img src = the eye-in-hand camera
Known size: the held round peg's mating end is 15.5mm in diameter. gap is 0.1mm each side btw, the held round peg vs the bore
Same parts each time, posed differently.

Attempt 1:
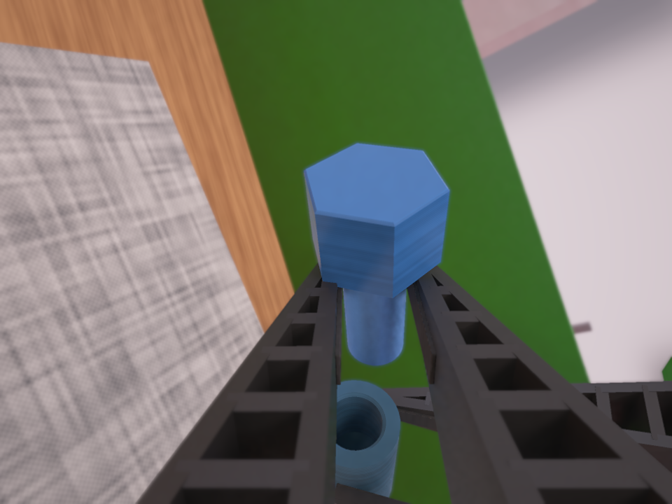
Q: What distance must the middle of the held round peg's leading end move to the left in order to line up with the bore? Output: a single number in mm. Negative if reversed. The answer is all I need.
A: +5
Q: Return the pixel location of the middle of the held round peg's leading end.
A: (375, 341)
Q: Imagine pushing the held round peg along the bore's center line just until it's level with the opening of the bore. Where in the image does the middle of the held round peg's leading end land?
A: (373, 372)

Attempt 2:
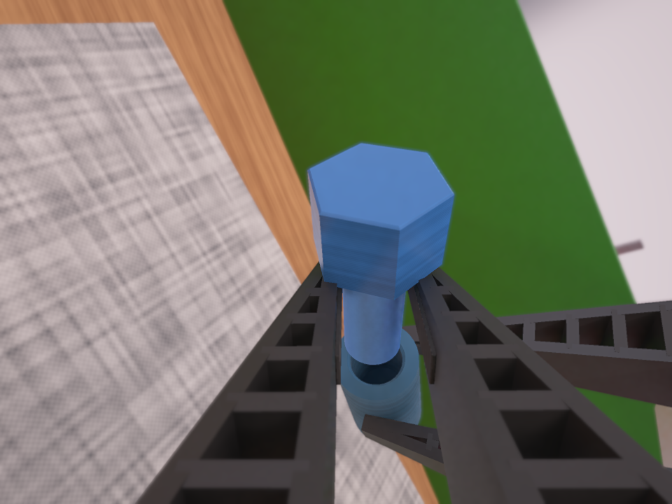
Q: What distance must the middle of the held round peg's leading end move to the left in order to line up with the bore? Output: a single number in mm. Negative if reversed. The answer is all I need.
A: 0
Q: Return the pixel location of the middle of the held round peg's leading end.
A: (372, 340)
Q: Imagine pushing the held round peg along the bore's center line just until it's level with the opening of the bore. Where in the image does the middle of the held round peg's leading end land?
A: (375, 358)

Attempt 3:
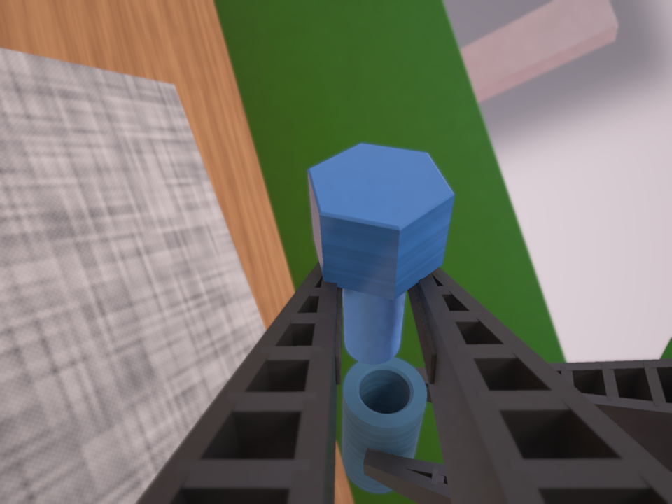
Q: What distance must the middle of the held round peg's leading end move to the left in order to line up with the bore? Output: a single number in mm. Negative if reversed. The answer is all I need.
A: -5
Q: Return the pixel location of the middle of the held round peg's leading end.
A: (372, 340)
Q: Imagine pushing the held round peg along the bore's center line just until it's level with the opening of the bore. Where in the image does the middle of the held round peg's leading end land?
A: (368, 383)

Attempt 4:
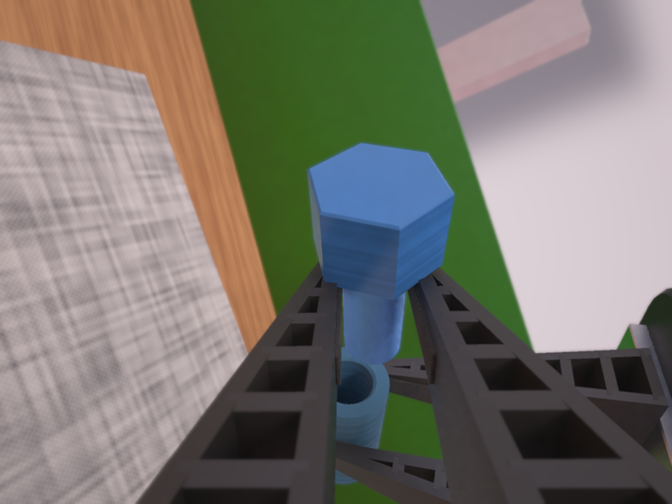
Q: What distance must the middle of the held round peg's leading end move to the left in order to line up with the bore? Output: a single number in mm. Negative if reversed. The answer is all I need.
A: +6
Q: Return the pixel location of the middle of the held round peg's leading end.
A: (372, 340)
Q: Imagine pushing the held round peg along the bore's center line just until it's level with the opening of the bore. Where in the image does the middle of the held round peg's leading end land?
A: (366, 380)

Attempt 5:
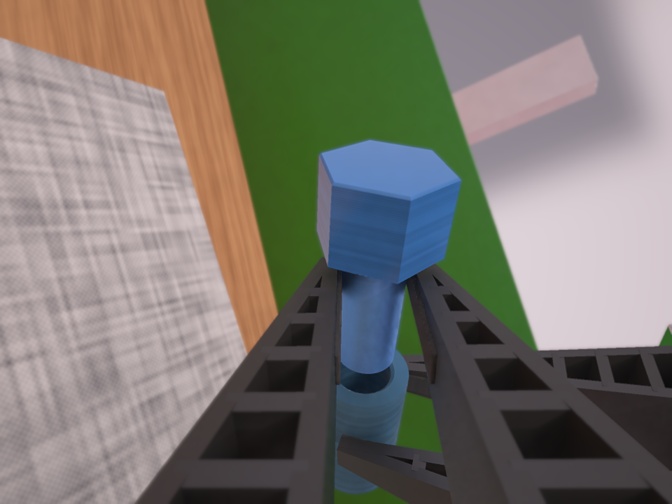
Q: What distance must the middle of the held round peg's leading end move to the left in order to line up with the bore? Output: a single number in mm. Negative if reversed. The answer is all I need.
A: 0
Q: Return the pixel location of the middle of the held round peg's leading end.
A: (365, 351)
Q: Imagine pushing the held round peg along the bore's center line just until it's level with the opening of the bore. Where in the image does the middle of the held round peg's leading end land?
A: (363, 368)

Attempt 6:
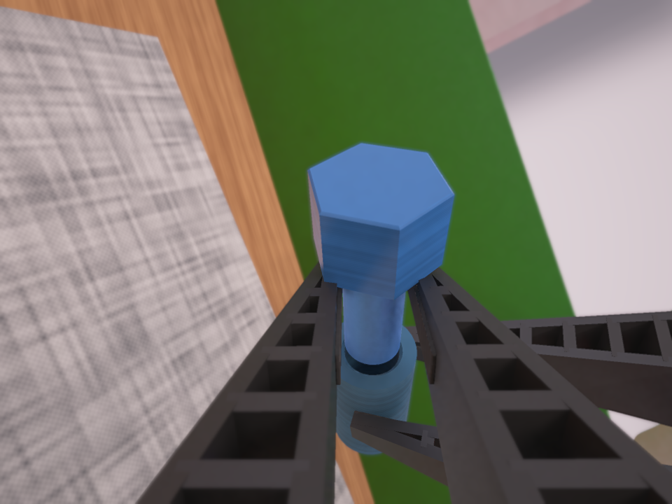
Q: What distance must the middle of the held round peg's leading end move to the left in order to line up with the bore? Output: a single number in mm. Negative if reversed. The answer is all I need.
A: 0
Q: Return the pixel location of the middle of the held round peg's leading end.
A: (372, 340)
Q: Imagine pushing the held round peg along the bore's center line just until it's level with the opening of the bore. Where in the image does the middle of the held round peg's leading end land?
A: (371, 349)

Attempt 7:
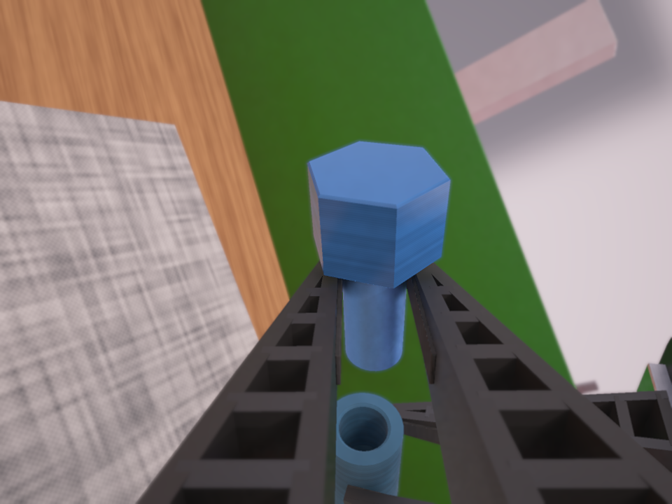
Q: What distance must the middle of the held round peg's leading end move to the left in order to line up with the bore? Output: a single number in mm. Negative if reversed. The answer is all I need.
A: +3
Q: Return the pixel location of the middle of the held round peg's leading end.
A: (373, 348)
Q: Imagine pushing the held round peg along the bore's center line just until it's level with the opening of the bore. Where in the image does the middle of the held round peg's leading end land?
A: (371, 422)

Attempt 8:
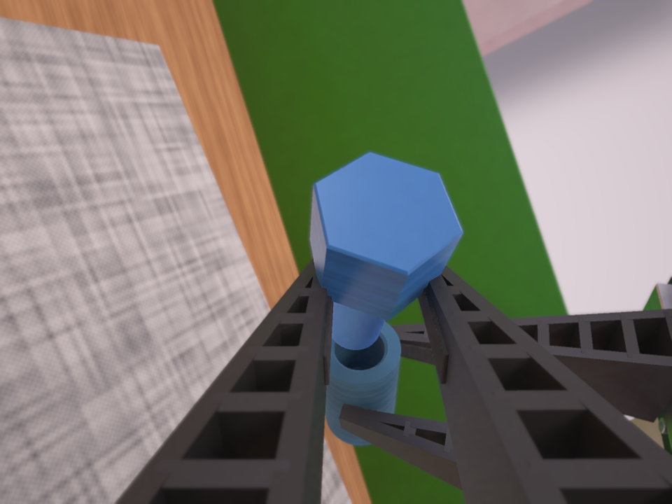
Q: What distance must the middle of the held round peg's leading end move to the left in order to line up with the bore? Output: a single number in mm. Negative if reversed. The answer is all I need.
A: -2
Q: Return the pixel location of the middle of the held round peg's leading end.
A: (354, 324)
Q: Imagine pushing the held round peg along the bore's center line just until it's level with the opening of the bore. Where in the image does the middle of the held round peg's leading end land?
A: (354, 348)
